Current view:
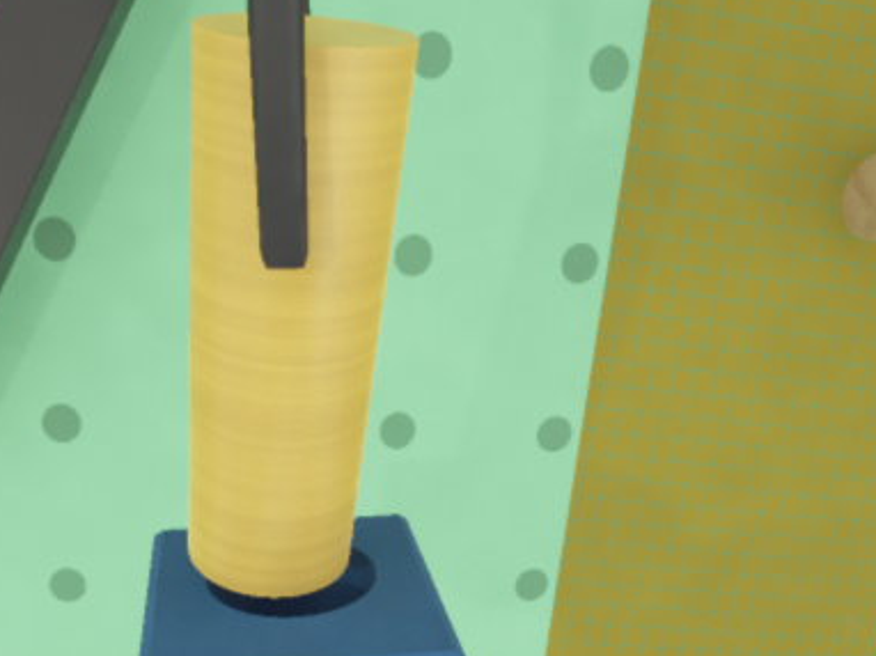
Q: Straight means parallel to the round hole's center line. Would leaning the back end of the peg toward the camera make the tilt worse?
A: Yes

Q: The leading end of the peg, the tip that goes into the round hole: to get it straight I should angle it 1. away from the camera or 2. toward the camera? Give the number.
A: 2

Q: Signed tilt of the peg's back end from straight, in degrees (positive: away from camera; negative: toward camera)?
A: -8°

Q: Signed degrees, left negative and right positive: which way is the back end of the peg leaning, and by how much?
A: +6°

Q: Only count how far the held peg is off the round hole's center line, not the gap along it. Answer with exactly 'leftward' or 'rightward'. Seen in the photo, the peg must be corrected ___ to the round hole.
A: rightward

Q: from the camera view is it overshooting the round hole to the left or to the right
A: to the left
